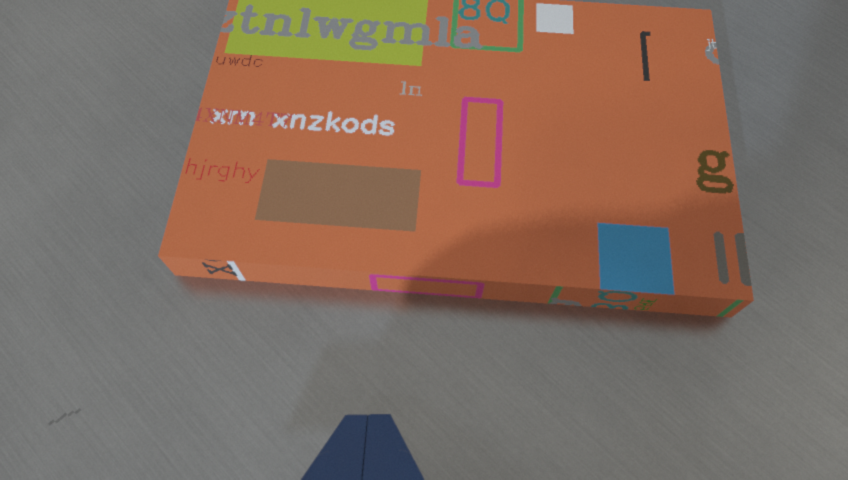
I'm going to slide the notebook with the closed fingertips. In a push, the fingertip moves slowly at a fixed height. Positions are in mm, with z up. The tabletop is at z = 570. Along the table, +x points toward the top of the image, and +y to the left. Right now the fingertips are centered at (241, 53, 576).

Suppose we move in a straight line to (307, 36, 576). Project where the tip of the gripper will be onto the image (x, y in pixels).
(446, 170)

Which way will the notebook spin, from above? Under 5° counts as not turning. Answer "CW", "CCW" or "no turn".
no turn

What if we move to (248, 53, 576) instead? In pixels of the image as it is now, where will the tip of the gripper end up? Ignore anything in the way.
(370, 405)
